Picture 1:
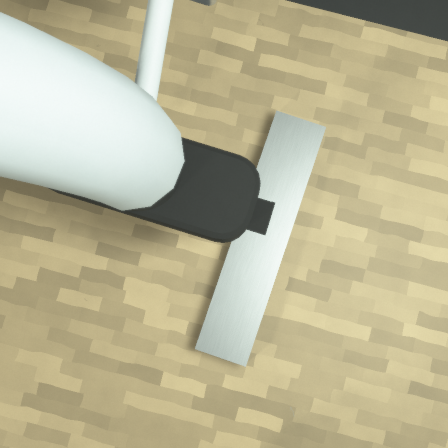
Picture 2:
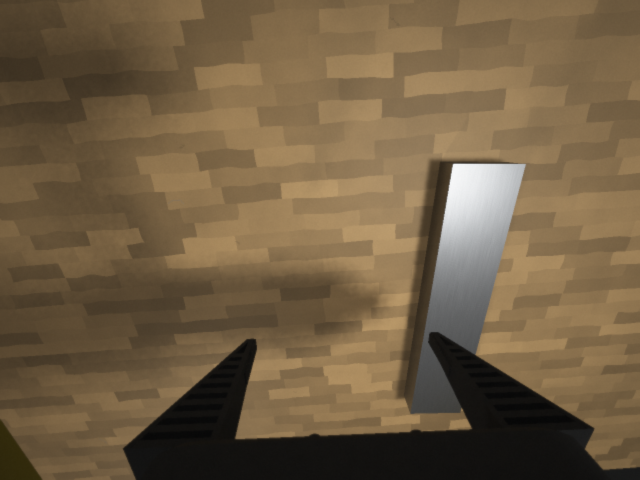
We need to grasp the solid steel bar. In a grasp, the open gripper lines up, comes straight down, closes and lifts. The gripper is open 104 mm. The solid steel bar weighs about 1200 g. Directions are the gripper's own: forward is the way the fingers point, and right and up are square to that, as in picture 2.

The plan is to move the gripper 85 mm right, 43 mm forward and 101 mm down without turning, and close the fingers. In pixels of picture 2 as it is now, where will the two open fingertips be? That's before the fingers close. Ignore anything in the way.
[374, 396] and [490, 391]

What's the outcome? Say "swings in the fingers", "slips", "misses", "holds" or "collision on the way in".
swings in the fingers
